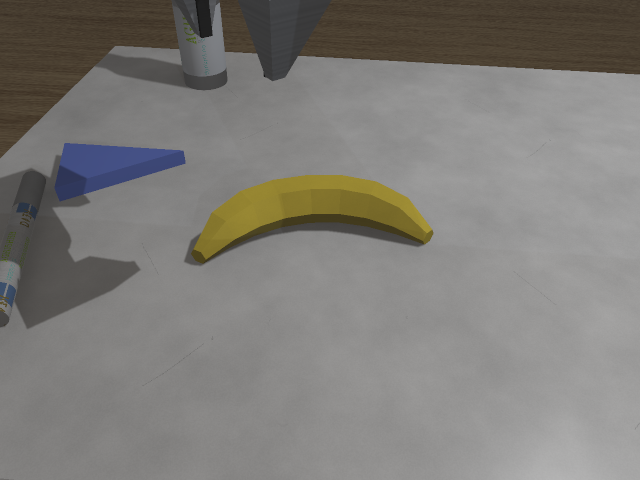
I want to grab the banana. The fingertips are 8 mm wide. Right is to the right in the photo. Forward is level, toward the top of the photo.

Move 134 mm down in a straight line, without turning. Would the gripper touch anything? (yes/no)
yes
